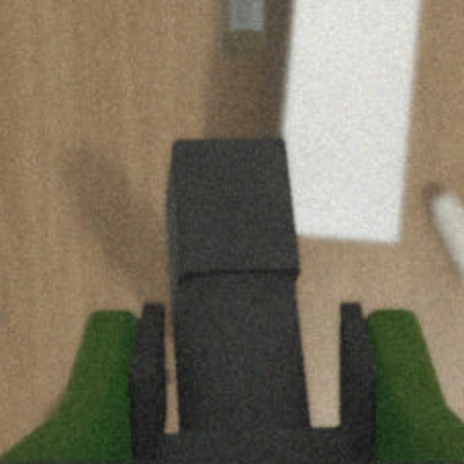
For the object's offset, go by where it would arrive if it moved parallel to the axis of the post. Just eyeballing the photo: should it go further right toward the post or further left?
It should go further right.
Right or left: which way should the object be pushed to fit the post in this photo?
It should be pushed to the right.
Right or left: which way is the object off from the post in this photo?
It's off to the left.
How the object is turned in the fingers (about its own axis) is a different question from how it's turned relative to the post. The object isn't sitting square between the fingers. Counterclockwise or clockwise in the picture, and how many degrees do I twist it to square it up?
Counterclockwise, 7°
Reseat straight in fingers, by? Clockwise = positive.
-7°
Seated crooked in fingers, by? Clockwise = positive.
+7°
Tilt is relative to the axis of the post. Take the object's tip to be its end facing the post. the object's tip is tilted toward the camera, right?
no
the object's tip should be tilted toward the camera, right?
yes
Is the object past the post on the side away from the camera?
Yes
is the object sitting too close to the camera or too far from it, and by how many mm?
too far from the camera, 9.2 mm
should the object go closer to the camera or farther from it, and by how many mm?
closer to the camera, 9.2 mm
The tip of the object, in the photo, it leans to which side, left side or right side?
left
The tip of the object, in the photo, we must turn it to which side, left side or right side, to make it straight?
right
